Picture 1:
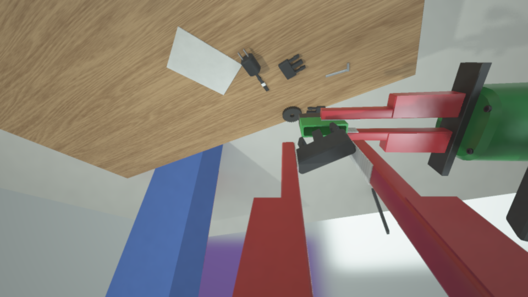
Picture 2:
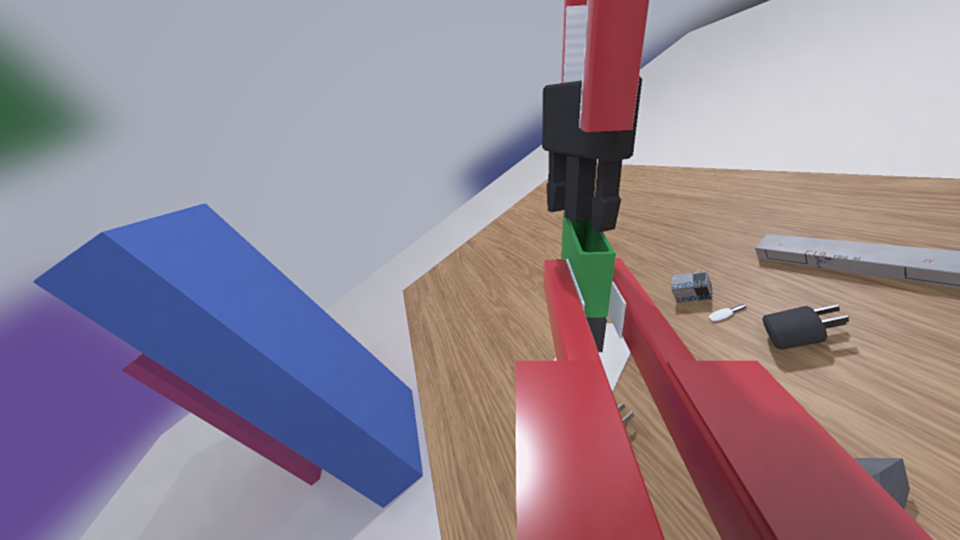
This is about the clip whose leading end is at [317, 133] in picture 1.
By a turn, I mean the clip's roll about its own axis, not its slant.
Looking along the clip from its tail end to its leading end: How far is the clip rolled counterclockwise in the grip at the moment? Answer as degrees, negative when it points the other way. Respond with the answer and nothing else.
27
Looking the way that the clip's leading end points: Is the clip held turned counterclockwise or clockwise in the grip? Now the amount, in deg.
Counterclockwise, 27°
